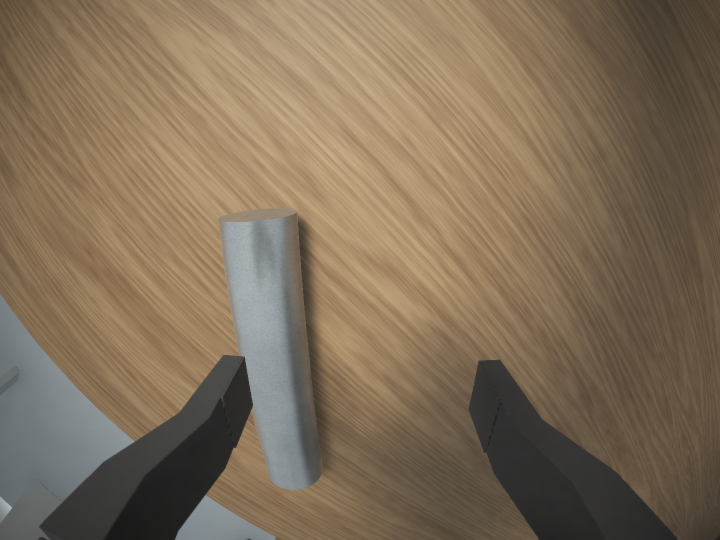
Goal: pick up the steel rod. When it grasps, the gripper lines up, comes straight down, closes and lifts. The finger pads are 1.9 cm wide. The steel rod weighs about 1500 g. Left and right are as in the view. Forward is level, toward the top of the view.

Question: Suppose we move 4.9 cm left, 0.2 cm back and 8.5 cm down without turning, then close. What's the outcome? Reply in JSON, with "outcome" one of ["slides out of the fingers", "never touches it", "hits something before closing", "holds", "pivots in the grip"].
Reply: {"outcome": "pivots in the grip"}

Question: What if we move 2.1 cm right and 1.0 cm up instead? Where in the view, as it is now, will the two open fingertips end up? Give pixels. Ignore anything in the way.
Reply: (308, 407) and (543, 400)

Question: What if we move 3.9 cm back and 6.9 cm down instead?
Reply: (296, 365) and (428, 368)

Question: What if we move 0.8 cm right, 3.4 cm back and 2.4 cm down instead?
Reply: (295, 415) and (463, 416)

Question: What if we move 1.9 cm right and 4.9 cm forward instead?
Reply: (298, 225) and (556, 233)
